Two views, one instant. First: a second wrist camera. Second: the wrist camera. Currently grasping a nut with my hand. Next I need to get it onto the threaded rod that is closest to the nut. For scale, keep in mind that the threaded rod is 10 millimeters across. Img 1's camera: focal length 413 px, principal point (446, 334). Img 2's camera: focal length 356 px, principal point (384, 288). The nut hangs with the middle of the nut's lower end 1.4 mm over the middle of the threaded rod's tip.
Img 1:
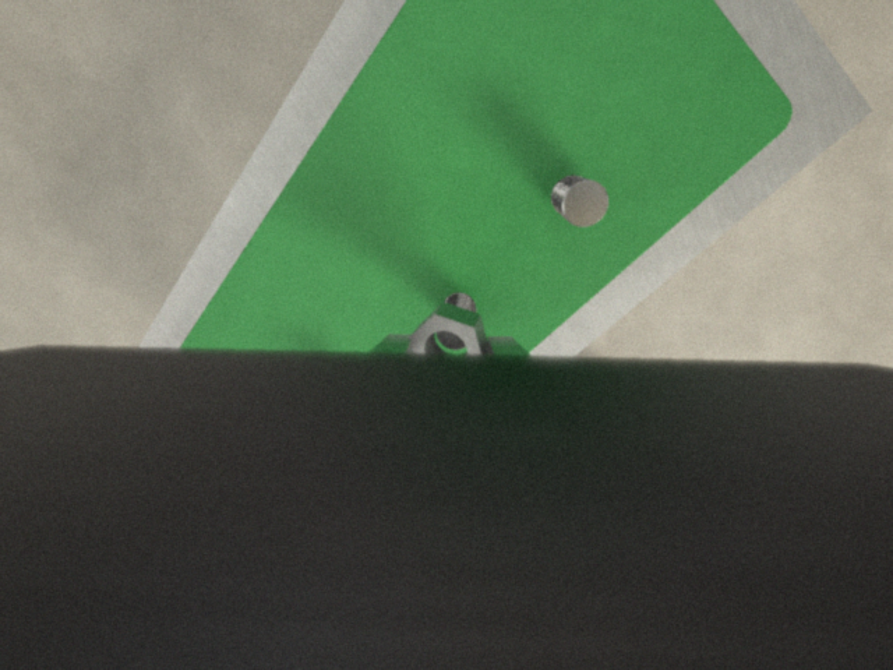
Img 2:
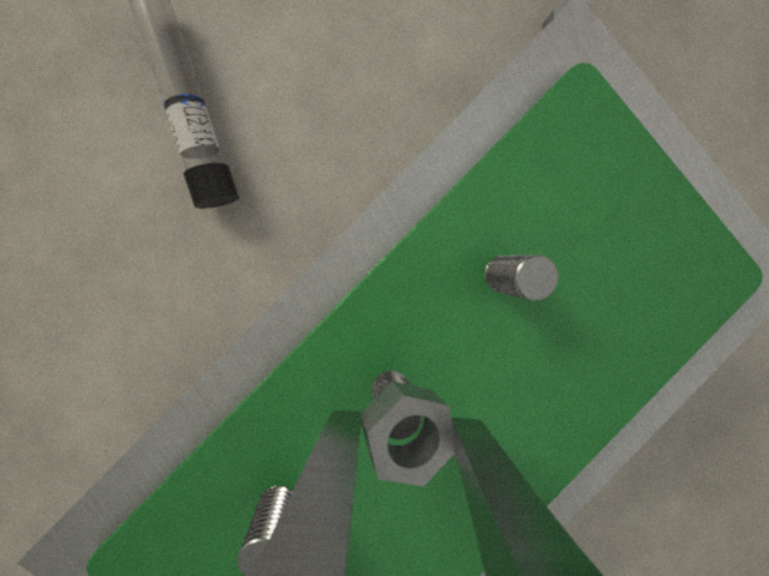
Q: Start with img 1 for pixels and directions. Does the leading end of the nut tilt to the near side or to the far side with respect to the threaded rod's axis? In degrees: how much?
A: near side, 1.9 deg

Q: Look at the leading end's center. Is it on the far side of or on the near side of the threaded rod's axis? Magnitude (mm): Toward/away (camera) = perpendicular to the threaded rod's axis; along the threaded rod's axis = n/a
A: 0.0 mm

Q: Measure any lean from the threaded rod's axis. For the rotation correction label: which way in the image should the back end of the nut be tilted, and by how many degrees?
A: Right, 8.5°

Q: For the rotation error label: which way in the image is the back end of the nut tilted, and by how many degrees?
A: Left, 8.5°

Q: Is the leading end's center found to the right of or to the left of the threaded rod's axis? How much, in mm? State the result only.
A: 0.0 mm
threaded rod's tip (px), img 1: (454, 333)
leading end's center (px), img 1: (454, 336)
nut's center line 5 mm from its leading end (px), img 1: (449, 344)
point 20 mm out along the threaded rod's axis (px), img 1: (447, 372)
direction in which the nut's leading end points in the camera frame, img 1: [0.25, -0.41, 0.88]
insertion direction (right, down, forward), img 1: [0.10, -0.41, 0.91]
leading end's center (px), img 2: (400, 421)
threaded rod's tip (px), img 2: (399, 418)
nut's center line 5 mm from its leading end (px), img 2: (408, 432)
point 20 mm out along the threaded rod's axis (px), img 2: (417, 475)
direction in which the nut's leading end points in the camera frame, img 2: [-0.24, -0.08, 0.97]
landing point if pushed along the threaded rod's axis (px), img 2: (399, 418)
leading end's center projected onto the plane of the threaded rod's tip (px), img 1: (454, 333)
